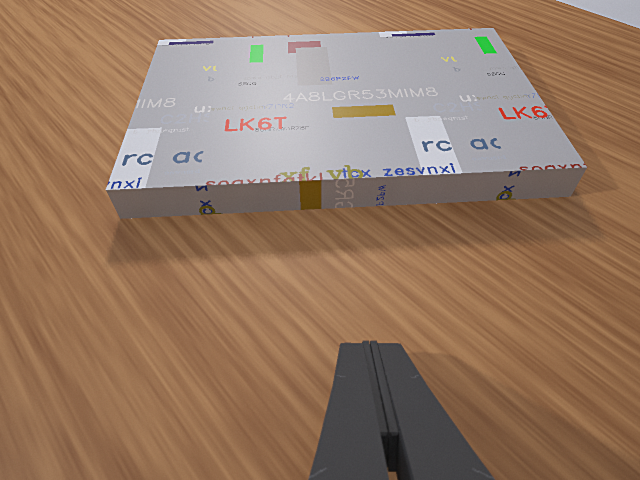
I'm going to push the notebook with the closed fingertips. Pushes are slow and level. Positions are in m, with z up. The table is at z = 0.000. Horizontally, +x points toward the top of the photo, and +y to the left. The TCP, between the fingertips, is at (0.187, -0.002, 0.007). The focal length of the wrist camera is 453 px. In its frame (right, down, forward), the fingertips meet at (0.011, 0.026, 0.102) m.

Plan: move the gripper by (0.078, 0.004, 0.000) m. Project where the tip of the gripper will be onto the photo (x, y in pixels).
(339, 139)

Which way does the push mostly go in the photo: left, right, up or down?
up

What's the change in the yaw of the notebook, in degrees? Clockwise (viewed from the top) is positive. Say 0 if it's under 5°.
0

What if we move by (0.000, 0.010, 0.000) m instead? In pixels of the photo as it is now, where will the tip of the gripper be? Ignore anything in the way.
(324, 354)

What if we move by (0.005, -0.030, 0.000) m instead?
(496, 335)

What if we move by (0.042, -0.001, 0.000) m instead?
(360, 217)

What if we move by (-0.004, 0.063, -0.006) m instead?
(95, 382)
